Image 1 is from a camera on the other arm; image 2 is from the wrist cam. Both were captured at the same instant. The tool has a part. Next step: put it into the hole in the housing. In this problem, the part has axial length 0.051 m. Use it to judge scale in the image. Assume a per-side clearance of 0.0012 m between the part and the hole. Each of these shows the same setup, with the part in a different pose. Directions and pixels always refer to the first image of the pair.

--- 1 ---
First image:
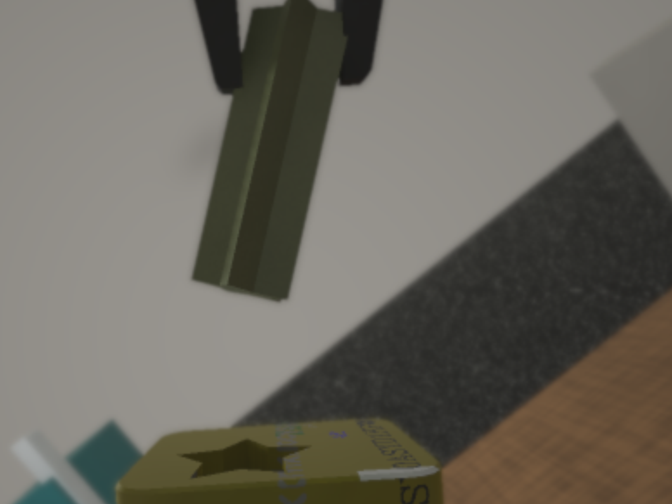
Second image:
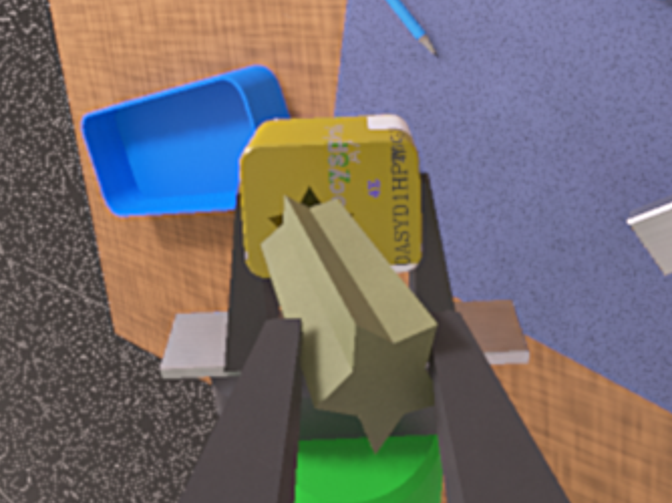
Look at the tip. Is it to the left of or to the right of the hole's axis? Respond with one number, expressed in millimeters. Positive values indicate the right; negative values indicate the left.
1.9
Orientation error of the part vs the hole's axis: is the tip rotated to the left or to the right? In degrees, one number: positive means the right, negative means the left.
-17
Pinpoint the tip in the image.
(242, 292)
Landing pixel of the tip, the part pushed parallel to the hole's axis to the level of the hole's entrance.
(253, 438)

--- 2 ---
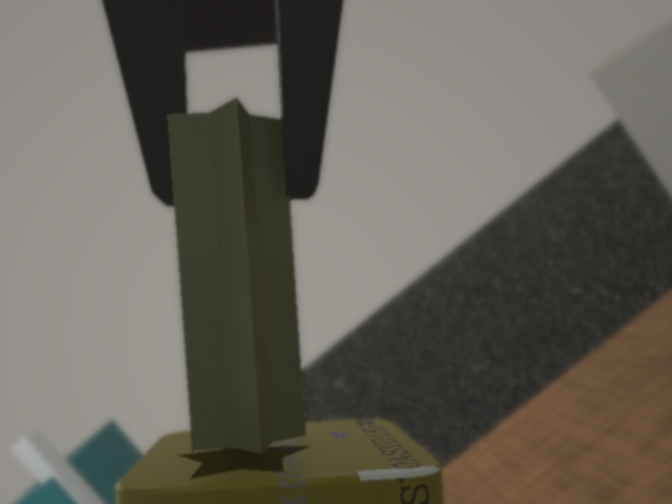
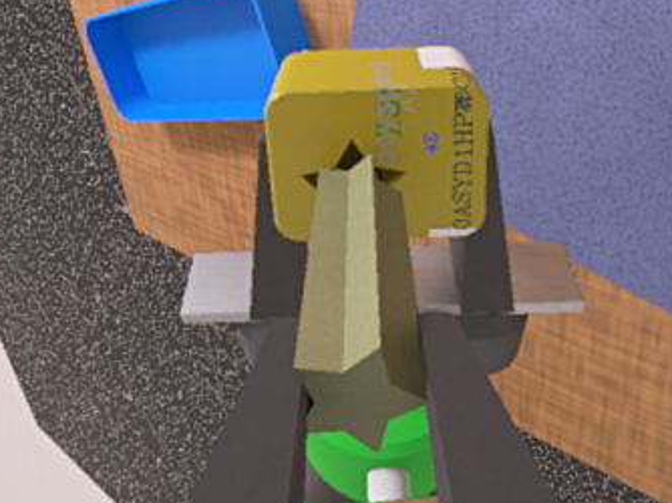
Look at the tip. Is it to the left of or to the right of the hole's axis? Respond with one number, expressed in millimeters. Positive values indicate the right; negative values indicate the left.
0.8
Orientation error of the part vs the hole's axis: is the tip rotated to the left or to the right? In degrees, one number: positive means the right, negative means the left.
0
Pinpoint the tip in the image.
(246, 438)
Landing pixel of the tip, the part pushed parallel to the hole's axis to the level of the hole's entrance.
(247, 455)

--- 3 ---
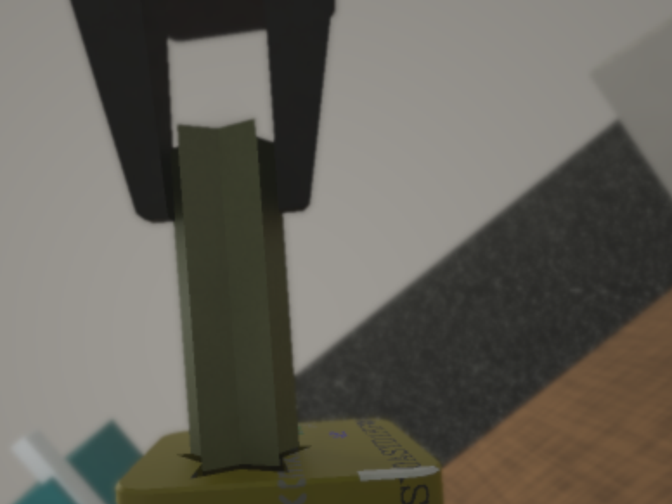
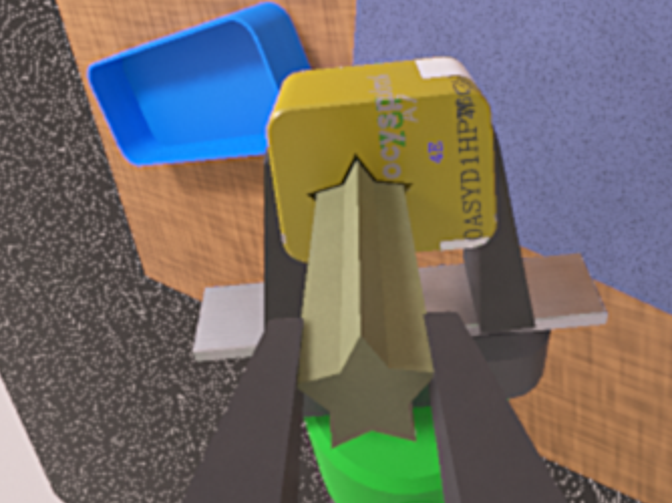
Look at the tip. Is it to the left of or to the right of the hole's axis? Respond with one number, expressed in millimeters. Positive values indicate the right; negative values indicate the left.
0.2
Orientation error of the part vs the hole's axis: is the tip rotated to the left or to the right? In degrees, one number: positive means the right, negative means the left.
0
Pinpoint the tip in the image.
(243, 454)
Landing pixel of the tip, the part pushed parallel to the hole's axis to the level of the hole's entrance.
(244, 455)

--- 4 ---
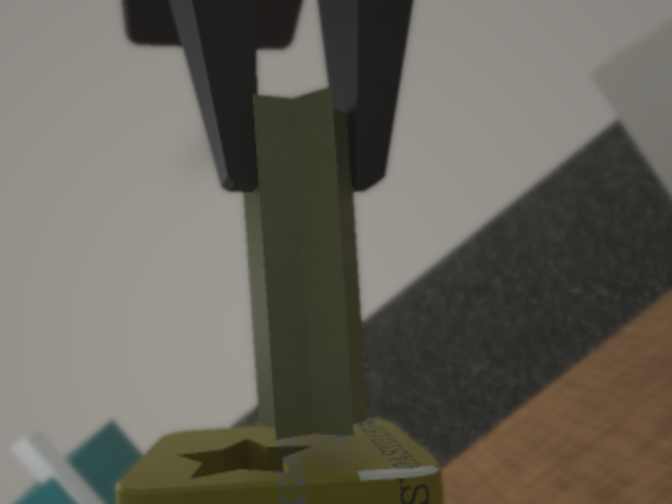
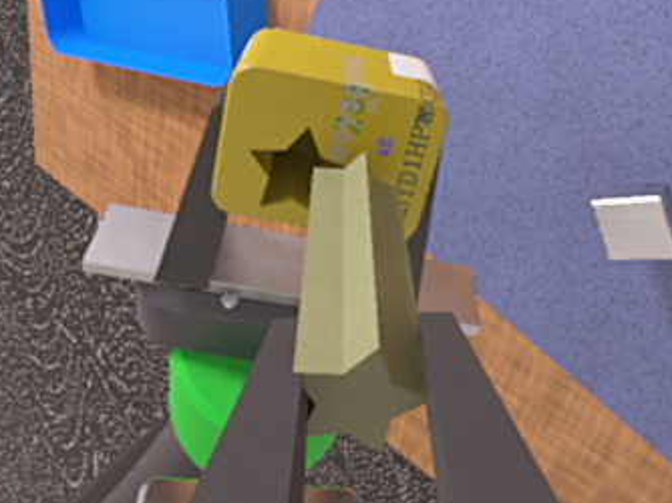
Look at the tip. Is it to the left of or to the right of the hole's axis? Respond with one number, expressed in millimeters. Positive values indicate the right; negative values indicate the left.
11.8
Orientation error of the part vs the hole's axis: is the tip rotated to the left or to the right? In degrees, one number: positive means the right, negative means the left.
0
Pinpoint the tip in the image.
(313, 426)
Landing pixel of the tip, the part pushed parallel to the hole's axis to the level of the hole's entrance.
(315, 450)
